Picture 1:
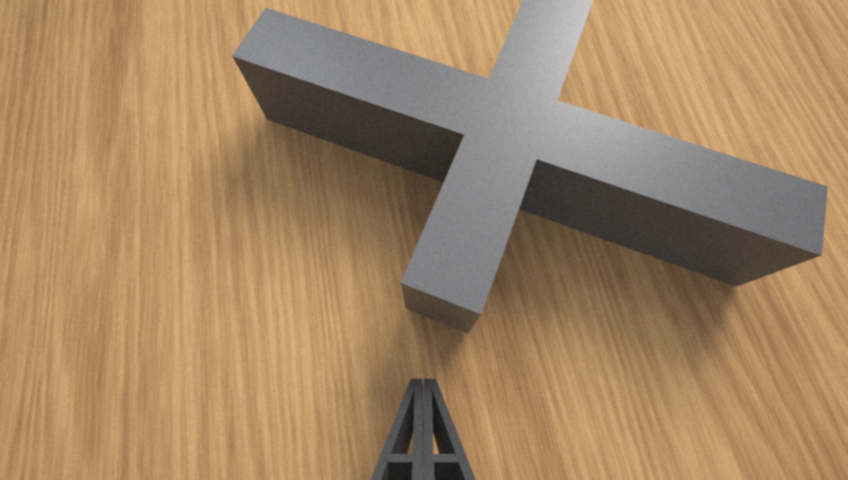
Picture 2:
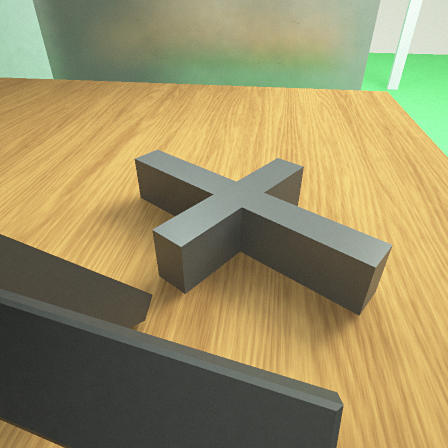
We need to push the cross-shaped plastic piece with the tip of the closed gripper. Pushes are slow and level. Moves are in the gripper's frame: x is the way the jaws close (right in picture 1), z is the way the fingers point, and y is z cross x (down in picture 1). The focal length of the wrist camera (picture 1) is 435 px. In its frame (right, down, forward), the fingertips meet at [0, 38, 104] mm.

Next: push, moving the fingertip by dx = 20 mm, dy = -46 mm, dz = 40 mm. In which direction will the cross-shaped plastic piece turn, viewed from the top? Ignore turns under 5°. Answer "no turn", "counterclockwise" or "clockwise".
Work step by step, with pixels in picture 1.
The push goes from [423, 397] to [492, 172].
In picture 1, it goes mostly up.
The center of mass is at [502, 147]. Projected to the push's height, it's at [497, 164].
The push's line passes through the center of mass.
Pushing up, through the center of mass, slides it with almost no turn.
Answer: no turn
